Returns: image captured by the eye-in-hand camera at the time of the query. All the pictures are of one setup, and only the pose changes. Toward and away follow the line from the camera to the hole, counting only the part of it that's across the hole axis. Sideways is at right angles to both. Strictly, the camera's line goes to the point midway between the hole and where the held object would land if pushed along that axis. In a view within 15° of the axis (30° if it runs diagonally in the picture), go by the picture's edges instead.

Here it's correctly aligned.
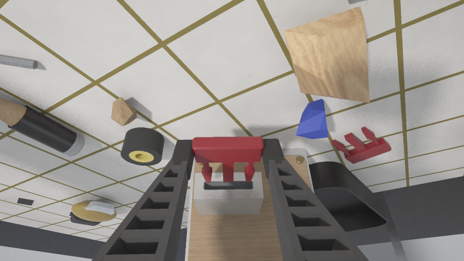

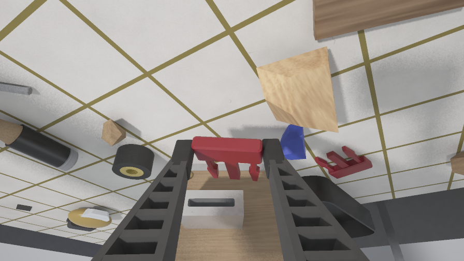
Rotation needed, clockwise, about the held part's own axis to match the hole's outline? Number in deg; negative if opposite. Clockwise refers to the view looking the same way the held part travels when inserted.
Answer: -7
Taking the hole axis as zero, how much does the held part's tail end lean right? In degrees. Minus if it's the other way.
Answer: -7
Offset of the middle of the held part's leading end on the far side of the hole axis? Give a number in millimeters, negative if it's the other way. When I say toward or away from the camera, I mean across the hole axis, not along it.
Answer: +6.9
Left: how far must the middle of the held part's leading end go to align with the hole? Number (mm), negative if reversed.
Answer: +17.7
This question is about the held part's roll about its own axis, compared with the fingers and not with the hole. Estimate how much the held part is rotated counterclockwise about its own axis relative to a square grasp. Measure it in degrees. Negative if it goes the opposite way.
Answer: -8
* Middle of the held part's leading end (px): (235, 176)

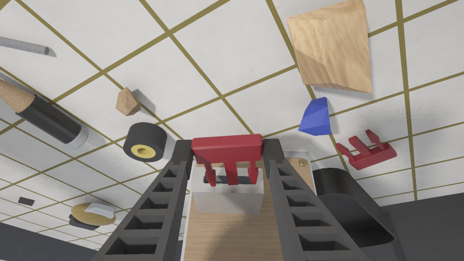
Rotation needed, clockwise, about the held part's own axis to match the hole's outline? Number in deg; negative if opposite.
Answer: +2
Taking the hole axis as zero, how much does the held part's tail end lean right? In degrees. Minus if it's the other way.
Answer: -5
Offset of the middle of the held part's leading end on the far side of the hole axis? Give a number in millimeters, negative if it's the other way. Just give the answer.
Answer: -4.7
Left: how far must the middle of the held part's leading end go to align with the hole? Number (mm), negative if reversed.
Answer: +3.2
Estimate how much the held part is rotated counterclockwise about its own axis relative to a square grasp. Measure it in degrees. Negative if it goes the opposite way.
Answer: 0
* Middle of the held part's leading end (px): (233, 182)

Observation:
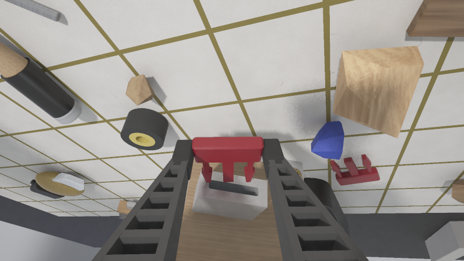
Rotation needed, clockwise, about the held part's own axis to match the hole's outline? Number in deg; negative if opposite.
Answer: +6
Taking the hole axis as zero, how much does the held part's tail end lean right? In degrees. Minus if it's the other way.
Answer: -12
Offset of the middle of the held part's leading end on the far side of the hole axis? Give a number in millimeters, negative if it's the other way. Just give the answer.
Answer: +0.6
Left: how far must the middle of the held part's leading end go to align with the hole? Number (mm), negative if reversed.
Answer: -6.4
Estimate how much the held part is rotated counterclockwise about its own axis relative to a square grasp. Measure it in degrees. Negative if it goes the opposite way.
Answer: 0
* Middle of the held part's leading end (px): (228, 179)
